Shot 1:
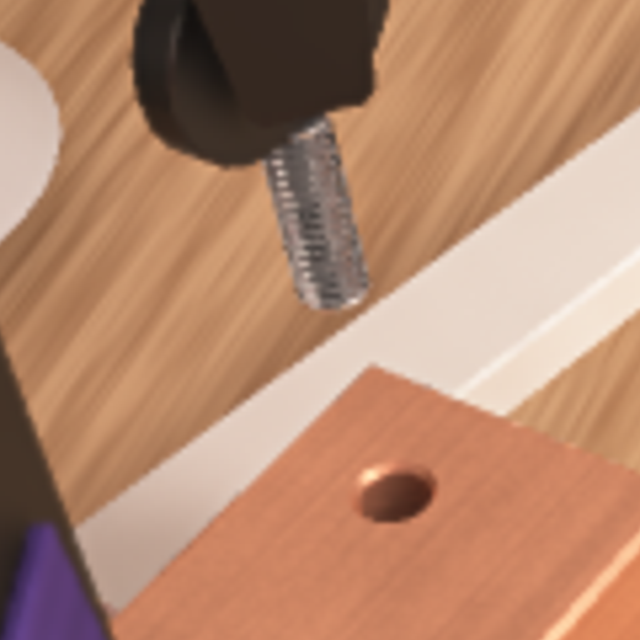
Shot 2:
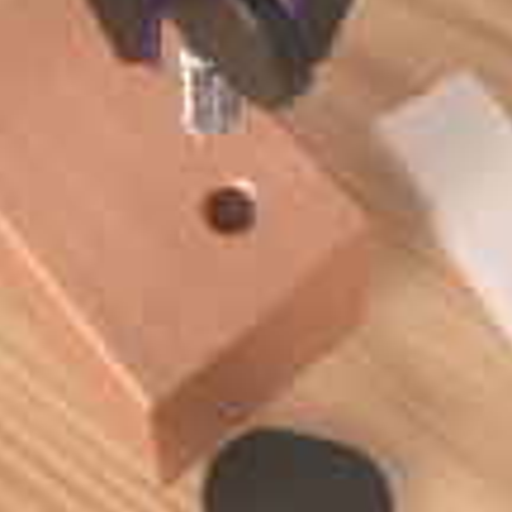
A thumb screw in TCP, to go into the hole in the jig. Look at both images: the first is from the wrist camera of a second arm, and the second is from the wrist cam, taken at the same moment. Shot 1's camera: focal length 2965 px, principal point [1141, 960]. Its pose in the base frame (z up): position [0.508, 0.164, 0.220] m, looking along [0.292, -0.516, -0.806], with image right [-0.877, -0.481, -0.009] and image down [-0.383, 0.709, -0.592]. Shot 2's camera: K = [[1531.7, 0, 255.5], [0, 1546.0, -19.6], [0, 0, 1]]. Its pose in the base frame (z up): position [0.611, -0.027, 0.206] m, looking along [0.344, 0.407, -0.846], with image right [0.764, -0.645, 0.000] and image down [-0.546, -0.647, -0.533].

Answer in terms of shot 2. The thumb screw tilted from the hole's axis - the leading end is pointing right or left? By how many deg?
left, 2°
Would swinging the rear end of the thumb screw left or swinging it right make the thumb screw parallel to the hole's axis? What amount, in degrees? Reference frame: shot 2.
left, 2°
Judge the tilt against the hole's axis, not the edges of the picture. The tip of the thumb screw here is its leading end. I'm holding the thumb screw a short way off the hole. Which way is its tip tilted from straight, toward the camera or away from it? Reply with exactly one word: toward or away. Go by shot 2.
away
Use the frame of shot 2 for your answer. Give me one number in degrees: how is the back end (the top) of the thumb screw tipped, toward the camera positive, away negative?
+2°
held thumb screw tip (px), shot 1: [333, 289]
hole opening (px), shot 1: [393, 491]
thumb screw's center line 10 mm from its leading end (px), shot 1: [308, 187]
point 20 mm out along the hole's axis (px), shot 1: [342, 316]
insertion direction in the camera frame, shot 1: [0.01, 0.59, 0.81]
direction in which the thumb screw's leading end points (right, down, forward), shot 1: [-0.01, 0.63, 0.78]
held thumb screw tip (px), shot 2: [210, 113]
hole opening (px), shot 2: [230, 207]
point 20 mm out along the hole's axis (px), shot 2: [227, 132]
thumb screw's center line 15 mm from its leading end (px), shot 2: [211, 47]
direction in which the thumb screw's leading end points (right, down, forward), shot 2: [-0.03, 0.50, 0.87]
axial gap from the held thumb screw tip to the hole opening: 24 mm
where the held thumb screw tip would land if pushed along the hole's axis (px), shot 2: [215, 207]
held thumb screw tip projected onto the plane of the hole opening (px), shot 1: [397, 505]
